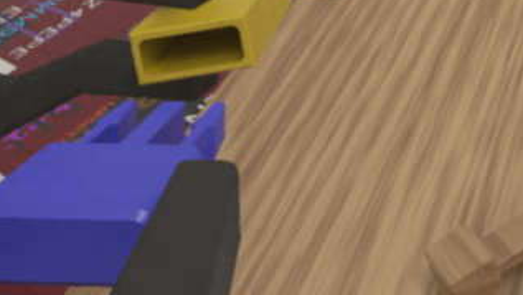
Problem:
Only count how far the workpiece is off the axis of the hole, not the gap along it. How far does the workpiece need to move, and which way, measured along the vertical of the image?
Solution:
4.9 mm toward the top
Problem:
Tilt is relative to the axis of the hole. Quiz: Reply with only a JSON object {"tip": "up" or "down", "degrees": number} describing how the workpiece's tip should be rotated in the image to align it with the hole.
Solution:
{"tip": "up", "degrees": 5}
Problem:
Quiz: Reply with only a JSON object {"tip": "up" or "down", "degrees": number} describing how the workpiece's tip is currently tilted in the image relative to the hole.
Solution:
{"tip": "down", "degrees": 5}
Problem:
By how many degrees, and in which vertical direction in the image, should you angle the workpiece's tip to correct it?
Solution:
5° up
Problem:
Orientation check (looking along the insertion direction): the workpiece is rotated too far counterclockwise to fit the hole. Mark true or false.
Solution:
False
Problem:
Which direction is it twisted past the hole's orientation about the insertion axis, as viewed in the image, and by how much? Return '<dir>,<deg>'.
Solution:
clockwise,10
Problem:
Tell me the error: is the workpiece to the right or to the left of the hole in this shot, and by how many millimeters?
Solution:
To the right, 2.8 millimeters
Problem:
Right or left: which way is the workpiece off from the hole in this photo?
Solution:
It's off to the right.
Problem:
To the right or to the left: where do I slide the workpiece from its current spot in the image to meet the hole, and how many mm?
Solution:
To the left, 2.8 mm
